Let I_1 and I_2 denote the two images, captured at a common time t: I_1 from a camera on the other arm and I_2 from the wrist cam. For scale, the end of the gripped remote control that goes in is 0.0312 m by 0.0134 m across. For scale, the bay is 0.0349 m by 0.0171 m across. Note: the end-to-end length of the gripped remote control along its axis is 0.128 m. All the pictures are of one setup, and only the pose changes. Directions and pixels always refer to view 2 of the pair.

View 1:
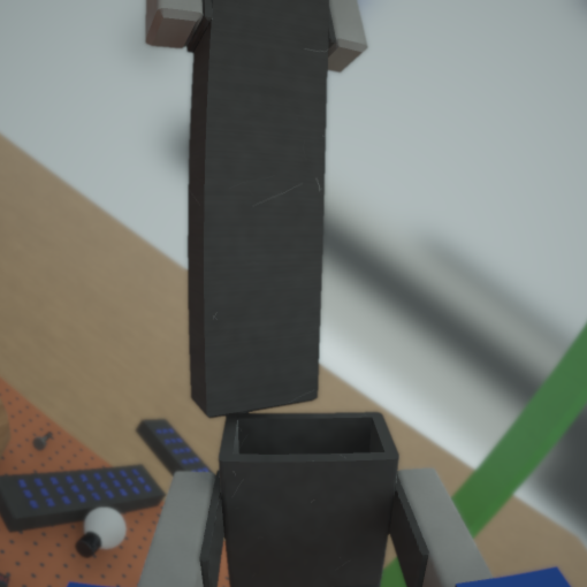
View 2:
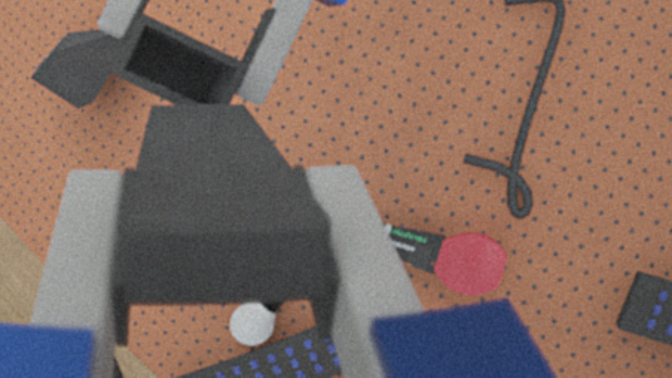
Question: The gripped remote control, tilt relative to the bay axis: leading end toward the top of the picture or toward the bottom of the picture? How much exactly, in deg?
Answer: up, 4 degrees
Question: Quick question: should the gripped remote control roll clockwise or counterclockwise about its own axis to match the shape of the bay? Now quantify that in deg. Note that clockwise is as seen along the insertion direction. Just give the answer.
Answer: clockwise, 26 degrees
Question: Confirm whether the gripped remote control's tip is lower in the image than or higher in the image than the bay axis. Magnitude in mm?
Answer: lower, 18.4 mm
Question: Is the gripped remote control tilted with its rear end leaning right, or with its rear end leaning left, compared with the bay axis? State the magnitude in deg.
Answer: left, 3 degrees
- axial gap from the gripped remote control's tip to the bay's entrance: 1.9 mm

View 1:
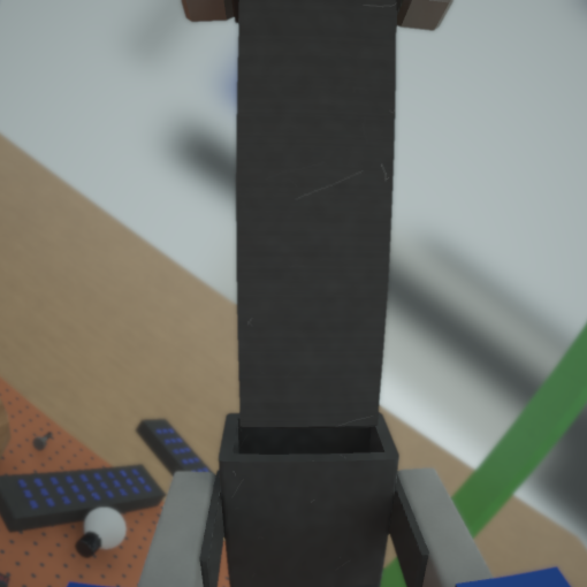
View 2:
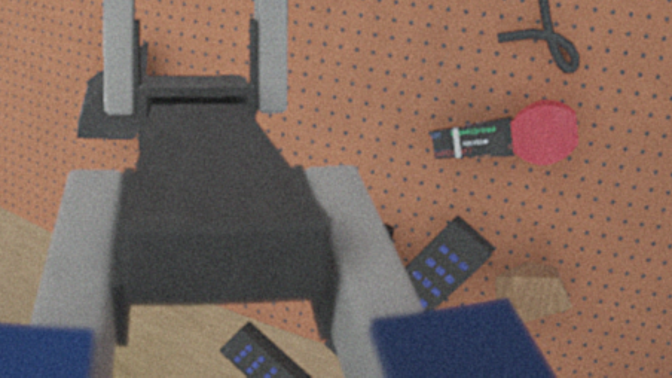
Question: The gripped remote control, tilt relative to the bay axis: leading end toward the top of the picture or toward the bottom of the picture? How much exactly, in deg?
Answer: 0 degrees
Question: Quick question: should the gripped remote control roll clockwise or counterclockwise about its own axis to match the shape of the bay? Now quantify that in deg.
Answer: 0 degrees
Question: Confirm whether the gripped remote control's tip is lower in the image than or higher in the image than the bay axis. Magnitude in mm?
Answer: 0.0 mm
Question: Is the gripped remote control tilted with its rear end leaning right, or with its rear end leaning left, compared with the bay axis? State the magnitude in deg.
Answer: 0 degrees
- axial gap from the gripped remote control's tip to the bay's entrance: 5.1 mm

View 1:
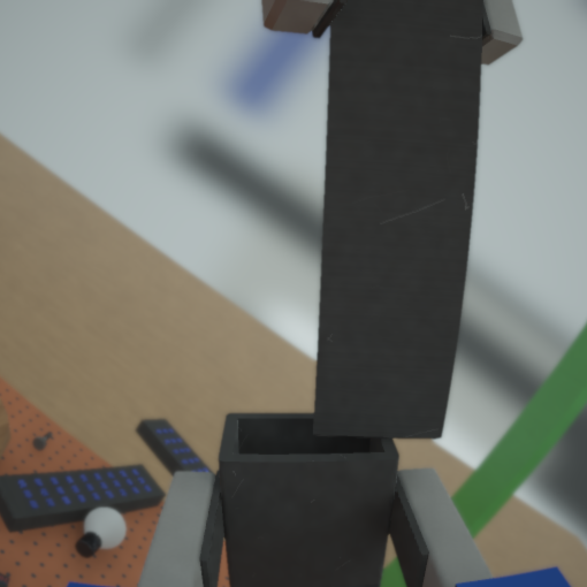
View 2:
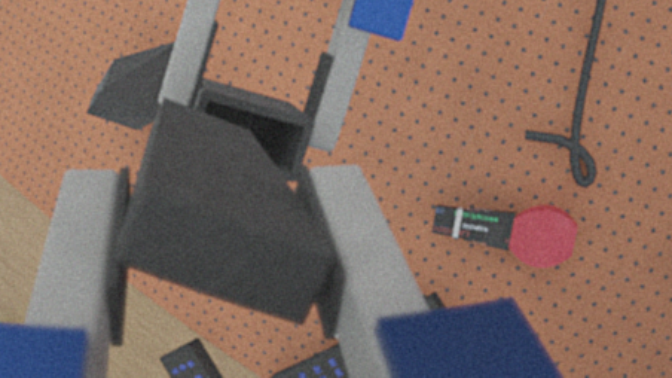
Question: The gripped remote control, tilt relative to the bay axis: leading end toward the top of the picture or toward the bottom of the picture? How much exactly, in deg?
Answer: down, 2 degrees
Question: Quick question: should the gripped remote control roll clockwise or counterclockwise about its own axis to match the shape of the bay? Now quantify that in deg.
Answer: counterclockwise, 5 degrees
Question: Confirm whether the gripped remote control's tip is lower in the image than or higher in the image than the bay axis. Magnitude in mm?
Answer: higher, 2.3 mm
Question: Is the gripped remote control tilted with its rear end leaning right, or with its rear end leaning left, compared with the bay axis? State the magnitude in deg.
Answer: 0 degrees
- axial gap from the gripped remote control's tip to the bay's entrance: 0.5 mm

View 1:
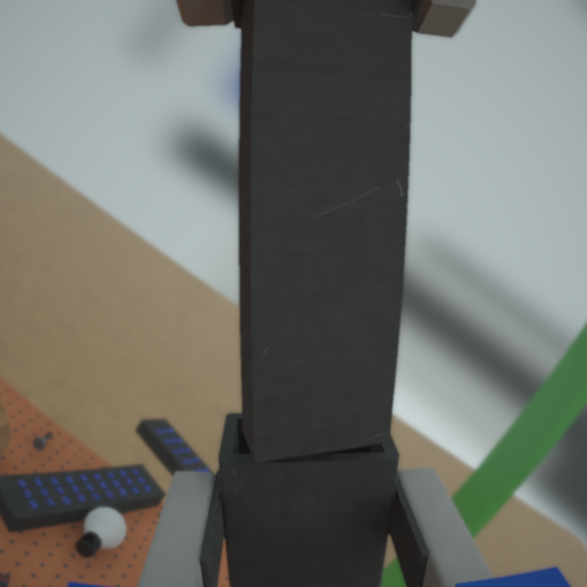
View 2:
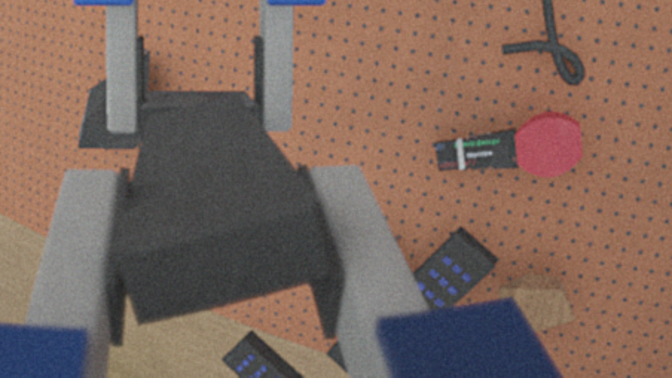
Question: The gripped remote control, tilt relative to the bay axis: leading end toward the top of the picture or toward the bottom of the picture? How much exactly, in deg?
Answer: 0 degrees
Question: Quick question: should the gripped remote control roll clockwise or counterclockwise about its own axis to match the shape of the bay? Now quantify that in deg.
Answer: clockwise, 14 degrees
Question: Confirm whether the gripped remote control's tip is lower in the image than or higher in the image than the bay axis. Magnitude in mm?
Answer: higher, 6.3 mm
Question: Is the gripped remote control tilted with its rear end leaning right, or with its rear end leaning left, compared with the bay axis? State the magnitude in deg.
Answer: 0 degrees
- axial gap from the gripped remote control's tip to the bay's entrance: 2.2 mm

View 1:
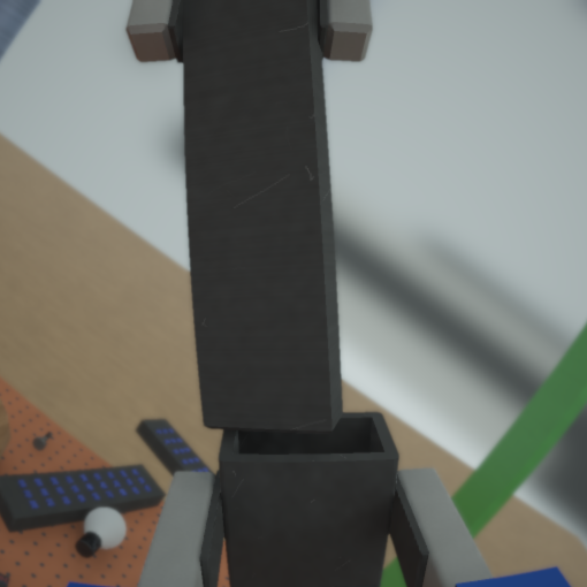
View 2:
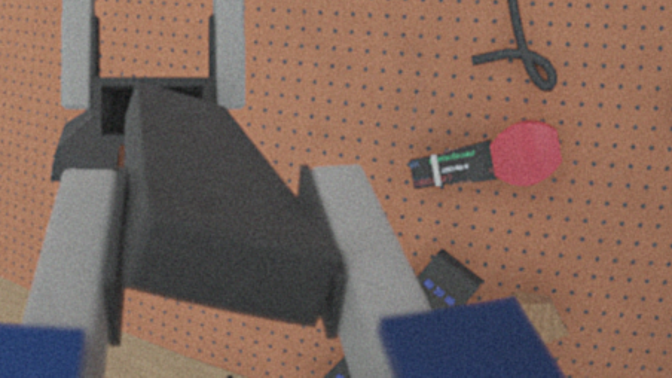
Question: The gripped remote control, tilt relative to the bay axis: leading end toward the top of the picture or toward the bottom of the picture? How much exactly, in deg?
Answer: up, 11 degrees
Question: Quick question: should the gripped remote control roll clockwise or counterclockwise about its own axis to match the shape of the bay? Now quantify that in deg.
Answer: counterclockwise, 17 degrees
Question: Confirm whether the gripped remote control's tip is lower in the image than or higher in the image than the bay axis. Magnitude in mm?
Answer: lower, 0.3 mm
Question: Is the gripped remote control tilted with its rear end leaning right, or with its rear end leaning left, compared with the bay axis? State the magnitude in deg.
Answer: right, 4 degrees
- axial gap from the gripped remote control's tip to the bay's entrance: 2.9 mm

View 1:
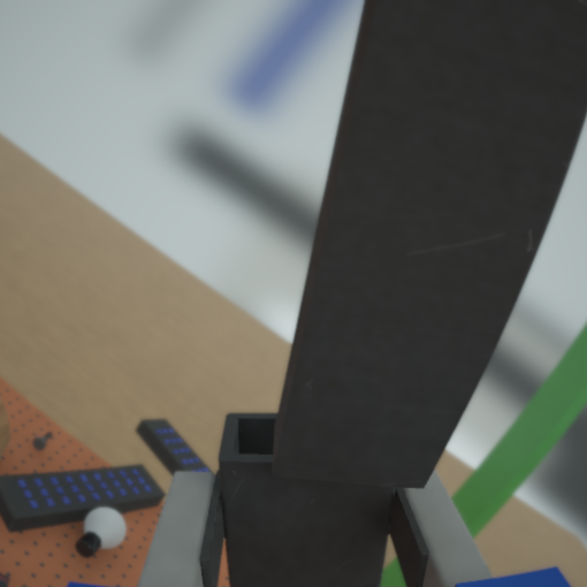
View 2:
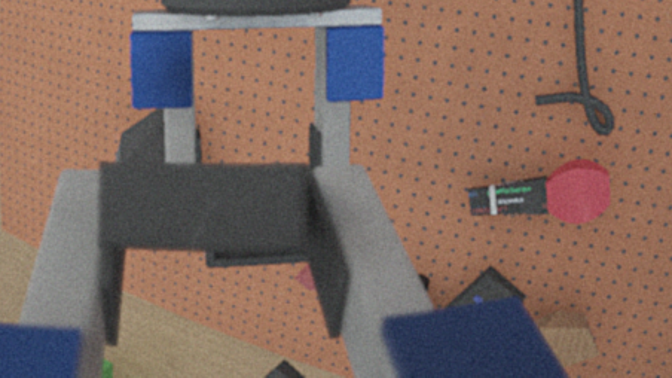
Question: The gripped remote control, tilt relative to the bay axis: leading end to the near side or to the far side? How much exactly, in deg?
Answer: far side, 18 degrees
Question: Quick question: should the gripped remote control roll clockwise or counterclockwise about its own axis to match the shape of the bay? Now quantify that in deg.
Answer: counterclockwise, 1 degree
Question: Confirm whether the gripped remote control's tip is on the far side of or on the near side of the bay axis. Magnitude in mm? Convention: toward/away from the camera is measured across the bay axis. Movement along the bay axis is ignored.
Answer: near side, 19.2 mm
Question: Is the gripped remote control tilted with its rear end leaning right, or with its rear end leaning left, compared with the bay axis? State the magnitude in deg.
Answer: left, 3 degrees
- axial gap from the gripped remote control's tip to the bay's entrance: 3.9 mm
